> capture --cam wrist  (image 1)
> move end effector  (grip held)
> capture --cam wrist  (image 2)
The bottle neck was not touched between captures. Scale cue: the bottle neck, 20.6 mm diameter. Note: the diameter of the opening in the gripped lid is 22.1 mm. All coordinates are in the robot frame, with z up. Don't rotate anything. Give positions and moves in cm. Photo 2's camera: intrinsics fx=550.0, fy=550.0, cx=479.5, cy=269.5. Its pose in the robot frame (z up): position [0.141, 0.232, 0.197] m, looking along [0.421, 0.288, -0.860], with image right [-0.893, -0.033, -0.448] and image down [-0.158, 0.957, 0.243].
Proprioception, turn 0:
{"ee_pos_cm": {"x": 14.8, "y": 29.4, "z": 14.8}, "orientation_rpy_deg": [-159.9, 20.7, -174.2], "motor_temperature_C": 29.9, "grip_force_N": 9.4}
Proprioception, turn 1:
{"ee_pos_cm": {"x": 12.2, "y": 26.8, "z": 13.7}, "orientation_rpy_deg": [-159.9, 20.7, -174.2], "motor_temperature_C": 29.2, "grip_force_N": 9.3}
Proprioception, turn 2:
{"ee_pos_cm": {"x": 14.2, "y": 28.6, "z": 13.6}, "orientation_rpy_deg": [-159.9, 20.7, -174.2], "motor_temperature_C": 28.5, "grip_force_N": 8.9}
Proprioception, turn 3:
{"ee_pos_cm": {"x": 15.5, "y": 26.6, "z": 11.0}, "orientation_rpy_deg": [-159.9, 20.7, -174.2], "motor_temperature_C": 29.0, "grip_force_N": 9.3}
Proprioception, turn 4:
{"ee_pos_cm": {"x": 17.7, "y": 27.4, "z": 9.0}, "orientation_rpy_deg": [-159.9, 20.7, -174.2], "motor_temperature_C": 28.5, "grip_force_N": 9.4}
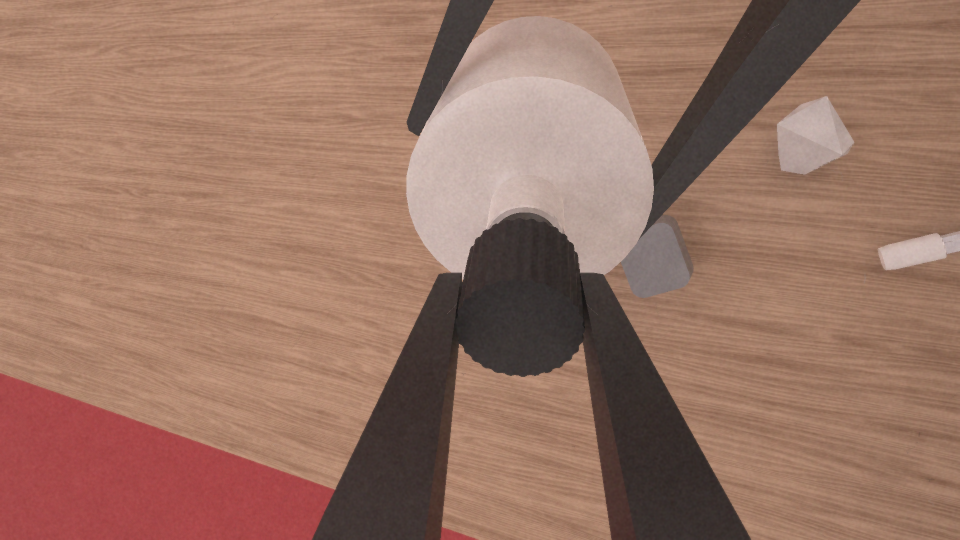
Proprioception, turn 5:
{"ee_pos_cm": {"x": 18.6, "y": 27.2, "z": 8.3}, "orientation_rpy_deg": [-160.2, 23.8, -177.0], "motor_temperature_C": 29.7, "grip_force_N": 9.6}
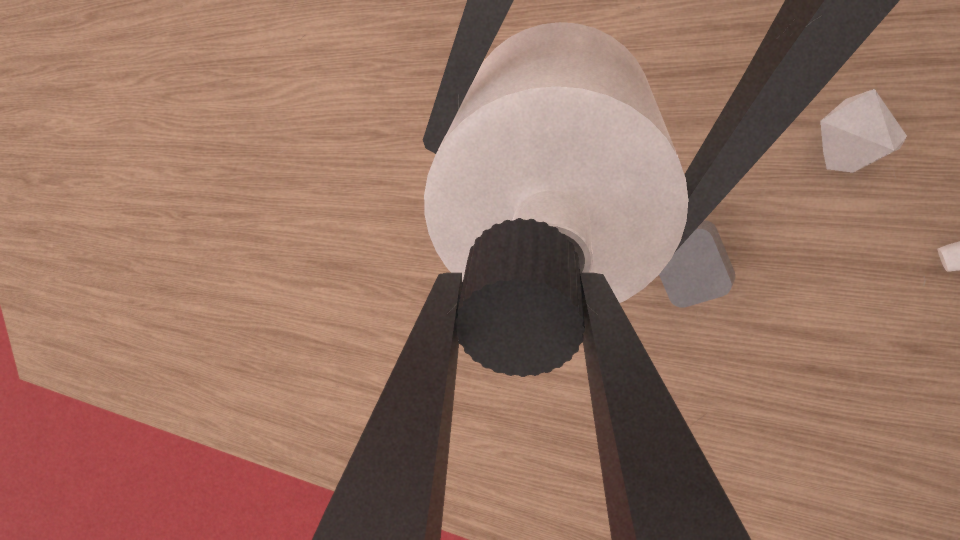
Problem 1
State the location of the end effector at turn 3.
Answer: {"x": 15.5, "y": 26.6, "z": 11.0}

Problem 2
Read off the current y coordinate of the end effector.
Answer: 27.2 cm
